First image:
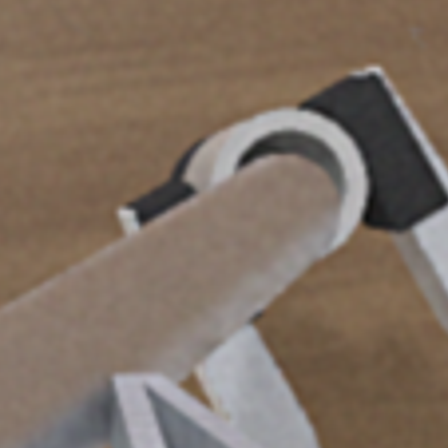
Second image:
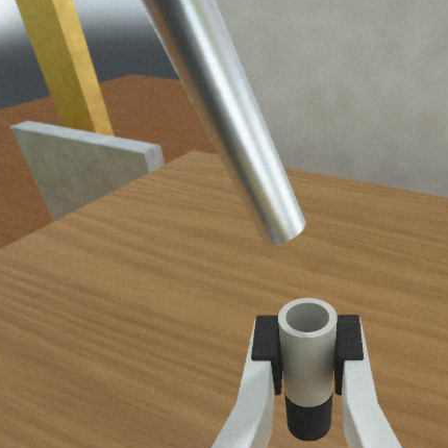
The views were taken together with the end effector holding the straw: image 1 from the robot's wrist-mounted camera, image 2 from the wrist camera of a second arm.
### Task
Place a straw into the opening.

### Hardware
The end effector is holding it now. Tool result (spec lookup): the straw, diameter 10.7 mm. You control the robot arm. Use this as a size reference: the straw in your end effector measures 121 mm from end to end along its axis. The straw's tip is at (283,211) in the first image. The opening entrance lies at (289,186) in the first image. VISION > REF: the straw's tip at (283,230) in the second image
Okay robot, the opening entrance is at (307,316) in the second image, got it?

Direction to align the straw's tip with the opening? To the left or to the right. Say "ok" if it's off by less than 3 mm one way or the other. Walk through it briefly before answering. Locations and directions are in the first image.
Tip at (283,211), opening at (289,186)
Gap along the axis ≈ 26.5 mm
Pushed straight in, it lands at (247,215)
Its miss has a component of 41.0 px to the left
Scale that way ≈ 9.65 px/mm
Offset = 41.0 / 9.65 = 4.2 mm
Answer: right
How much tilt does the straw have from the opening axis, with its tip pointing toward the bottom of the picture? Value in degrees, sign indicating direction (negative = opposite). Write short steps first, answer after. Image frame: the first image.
Tip at (283,211)
50 mm back along its center line: (159,302)
If it were straight, that would be at (381,202)
The difference has a component of 100.0 px toward the bottom of the picture
At about 13.87 px/mm, that's 100.0 / 13.87 = 7.2 mm
Its rear end leans asin(7.2 / 50) = 8° that way, so its tip points toward the top of the picture
Answer: -8
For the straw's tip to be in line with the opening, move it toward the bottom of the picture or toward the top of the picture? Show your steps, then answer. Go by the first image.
Tip at (283,211), opening at (289,186)
Gap along the axis ≈ 26.5 mm
Pushed straight in, it lands at (247,215)
Its miss has a component of 28.1 px toward the bottom of the picture
Scale that way ≈ 9.65 px/mm
Offset = 28.1 / 9.65 = 2.9 mm
Answer: up
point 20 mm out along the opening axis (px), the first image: (318,181)
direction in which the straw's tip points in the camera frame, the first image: [0.31, -0.16, 0.94]
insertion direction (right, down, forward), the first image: [0.00, -0.02, 1.00]
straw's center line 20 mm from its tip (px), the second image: (242,141)
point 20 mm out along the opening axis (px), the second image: (306,254)
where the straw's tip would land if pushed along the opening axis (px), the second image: (288,317)
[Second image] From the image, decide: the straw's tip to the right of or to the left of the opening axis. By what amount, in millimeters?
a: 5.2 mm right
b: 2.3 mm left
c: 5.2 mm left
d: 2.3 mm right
c
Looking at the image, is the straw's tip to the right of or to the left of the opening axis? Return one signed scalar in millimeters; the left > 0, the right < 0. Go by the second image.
+5.2
